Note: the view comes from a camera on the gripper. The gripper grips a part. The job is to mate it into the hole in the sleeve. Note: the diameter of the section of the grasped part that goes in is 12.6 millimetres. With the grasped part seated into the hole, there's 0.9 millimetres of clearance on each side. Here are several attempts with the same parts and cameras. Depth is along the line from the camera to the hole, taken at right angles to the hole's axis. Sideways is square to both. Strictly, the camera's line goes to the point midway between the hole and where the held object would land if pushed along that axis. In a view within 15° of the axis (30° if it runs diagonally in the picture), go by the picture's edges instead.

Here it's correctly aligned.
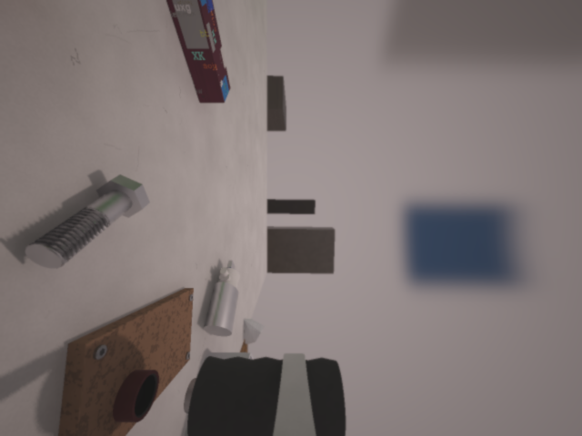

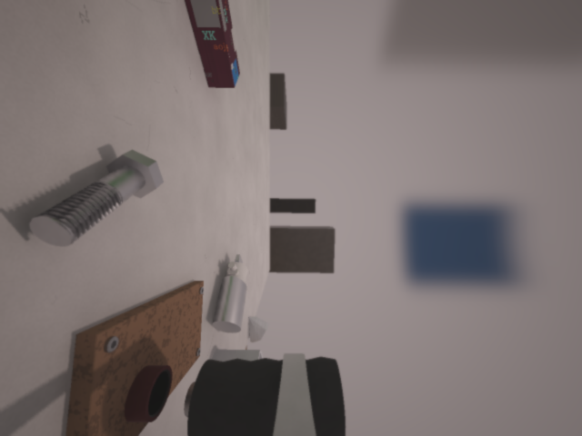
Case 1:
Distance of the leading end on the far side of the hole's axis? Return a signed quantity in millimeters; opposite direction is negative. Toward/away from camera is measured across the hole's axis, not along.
13.0
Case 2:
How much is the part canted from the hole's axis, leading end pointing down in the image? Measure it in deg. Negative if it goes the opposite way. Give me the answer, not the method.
1.4
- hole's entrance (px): (160, 392)

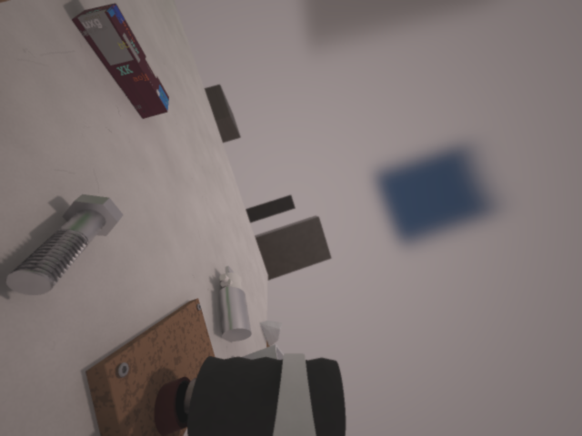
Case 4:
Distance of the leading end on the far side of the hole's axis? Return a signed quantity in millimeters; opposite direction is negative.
0.8
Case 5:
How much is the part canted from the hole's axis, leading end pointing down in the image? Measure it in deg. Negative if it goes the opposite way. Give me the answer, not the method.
-18.3
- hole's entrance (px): (184, 400)

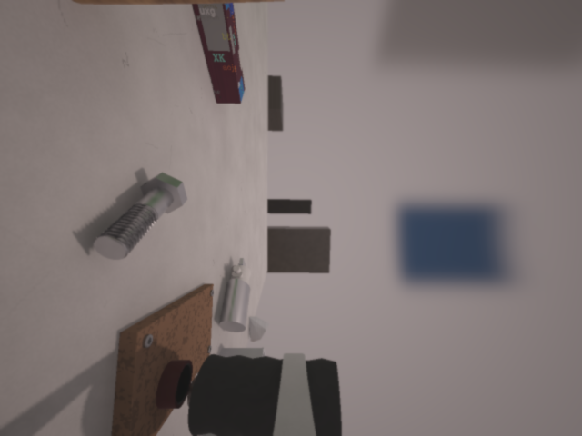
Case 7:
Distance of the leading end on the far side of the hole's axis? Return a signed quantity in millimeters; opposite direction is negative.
2.4
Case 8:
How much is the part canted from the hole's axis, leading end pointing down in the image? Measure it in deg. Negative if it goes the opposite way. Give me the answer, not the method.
-2.6
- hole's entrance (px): (184, 383)

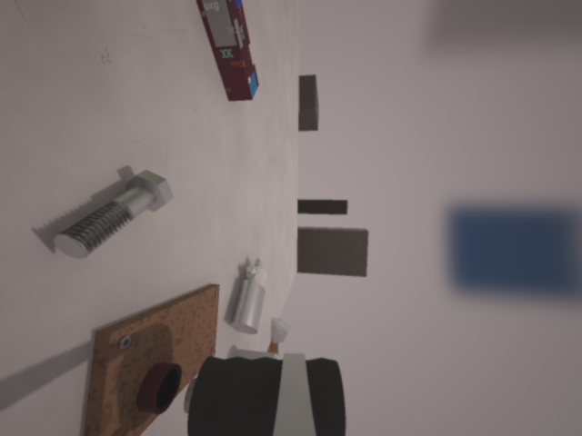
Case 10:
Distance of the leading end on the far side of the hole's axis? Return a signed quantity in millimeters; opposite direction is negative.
2.0
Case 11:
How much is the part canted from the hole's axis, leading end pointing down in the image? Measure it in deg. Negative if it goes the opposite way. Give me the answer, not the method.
5.9
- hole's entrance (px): (168, 387)
